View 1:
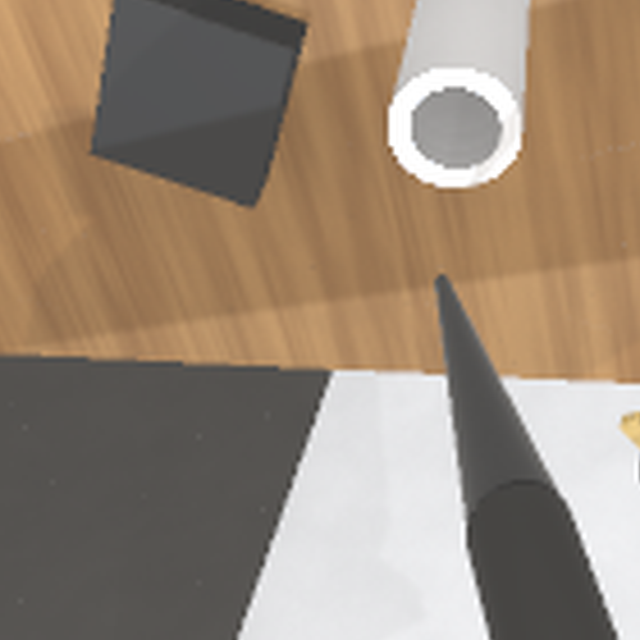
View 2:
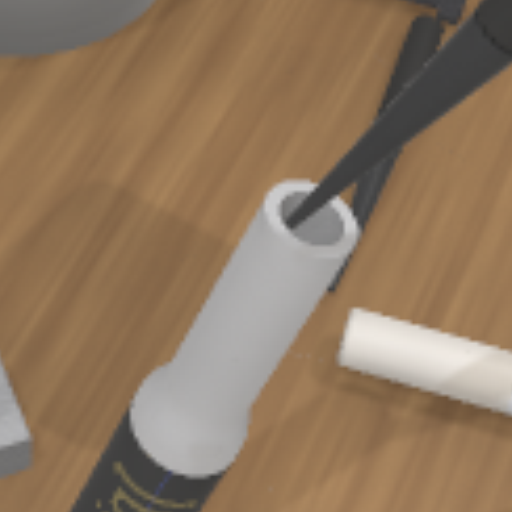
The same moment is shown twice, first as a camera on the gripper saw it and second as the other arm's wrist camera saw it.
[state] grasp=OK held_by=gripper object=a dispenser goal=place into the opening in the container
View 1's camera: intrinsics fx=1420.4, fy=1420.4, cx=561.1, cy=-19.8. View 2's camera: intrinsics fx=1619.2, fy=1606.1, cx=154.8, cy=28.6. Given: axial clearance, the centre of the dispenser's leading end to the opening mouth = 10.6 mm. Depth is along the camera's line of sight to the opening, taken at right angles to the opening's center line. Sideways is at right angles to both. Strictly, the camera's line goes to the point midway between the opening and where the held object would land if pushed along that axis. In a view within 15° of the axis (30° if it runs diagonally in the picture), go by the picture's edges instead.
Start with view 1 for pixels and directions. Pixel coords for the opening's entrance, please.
(455, 128)

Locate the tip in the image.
(441, 281)

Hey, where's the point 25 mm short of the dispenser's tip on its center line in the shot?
(474, 387)

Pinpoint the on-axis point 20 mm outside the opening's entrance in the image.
(442, 213)

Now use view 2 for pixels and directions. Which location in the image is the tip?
(289, 224)

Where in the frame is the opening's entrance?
(311, 218)

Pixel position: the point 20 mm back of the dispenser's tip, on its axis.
(370, 150)

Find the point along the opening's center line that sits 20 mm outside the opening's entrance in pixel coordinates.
(359, 140)

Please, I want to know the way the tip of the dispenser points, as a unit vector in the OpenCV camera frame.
[-0.55, 0.62, 0.56]

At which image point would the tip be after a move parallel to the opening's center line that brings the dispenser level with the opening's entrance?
(265, 265)

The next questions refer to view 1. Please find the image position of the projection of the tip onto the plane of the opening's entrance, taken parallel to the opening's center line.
(448, 234)

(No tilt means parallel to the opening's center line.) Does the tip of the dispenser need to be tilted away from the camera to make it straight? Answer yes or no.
no

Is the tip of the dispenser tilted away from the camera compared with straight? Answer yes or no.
yes

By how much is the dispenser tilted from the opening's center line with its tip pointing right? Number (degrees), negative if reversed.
-11.4

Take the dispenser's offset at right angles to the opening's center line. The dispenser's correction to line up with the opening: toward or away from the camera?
Toward

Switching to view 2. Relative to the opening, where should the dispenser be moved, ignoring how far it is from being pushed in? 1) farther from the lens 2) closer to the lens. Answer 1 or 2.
1

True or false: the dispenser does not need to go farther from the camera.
False
